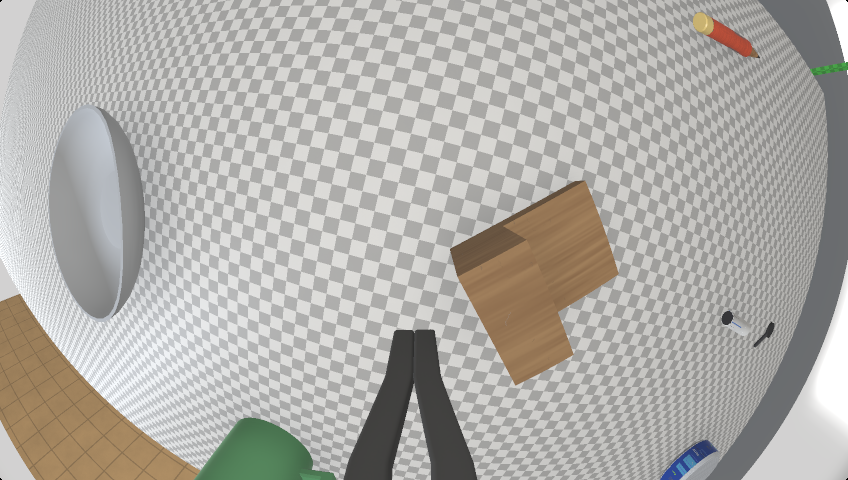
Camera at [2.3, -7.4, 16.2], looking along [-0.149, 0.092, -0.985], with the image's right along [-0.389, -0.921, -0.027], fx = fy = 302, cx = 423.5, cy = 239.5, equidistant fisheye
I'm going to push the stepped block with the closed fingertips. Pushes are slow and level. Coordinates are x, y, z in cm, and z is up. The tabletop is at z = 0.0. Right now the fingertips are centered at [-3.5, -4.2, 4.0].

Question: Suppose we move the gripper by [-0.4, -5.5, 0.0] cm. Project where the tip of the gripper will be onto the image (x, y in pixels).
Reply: [530, 298]

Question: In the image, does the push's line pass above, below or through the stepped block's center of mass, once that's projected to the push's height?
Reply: Through it

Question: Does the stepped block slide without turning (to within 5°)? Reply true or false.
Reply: true

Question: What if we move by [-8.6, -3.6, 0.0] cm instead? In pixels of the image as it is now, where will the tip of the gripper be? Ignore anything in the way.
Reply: [533, 429]

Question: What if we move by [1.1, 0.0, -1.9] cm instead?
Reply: [407, 299]
